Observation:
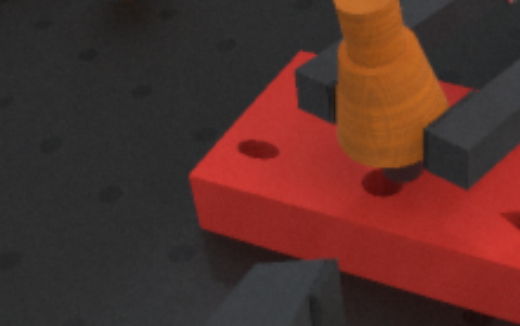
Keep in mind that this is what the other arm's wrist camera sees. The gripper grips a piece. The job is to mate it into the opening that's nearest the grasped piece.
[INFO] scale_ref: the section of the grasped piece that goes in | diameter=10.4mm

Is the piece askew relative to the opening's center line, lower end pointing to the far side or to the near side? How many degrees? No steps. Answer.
8 degrees to the far side
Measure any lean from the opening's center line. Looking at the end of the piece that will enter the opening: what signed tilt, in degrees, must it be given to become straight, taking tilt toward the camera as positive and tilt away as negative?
8°
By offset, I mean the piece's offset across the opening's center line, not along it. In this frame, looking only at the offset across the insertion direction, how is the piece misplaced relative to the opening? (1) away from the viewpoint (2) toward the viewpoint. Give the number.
2
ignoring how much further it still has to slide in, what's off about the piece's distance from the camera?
it's too close
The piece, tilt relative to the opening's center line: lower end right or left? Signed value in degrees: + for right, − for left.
8
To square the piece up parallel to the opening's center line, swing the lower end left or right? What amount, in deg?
8 degrees left
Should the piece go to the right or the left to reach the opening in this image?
The left
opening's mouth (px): [383, 182]
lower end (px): [404, 167]
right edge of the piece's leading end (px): [424, 164]
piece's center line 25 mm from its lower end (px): [387, 93]
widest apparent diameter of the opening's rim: 44 px
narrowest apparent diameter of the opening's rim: 28 px
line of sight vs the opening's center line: 49 degrees
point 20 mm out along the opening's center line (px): [380, 117]
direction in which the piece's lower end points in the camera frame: [0.12, 0.57, 0.81]
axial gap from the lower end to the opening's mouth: 7.1 mm
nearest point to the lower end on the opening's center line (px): [382, 159]
